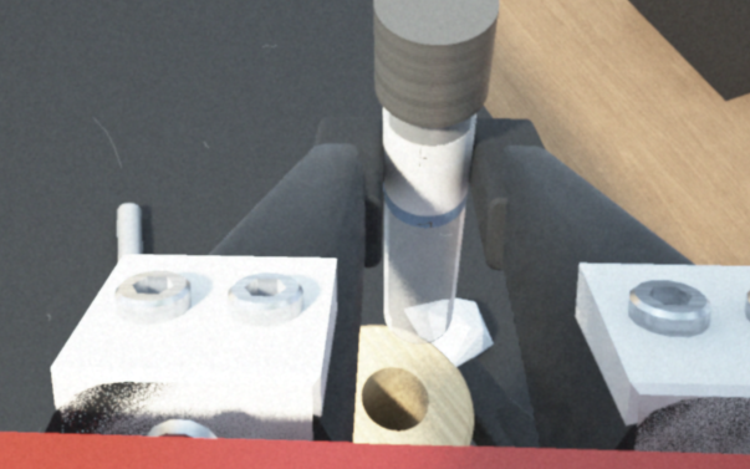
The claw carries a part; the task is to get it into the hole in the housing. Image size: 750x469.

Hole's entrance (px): [394, 398]
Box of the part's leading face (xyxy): [387, 288, 449, 343]
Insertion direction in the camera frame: [-0.10, 0.70, 0.71]
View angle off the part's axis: 28°
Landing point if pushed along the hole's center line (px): [395, 391]
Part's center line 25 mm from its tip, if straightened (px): [442, 234]
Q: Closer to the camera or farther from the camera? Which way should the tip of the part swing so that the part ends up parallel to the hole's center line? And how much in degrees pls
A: 6° closer
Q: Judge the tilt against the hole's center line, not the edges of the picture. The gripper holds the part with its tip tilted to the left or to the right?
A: The tip is tilted to the right.
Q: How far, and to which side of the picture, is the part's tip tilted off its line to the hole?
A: 6° to the right
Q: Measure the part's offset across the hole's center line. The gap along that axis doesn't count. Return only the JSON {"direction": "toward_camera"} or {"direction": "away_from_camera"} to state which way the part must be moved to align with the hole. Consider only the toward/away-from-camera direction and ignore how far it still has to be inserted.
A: {"direction": "toward_camera"}
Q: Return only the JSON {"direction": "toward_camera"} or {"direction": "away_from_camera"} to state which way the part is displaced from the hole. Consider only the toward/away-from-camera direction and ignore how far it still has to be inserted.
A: {"direction": "away_from_camera"}
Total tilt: 9°
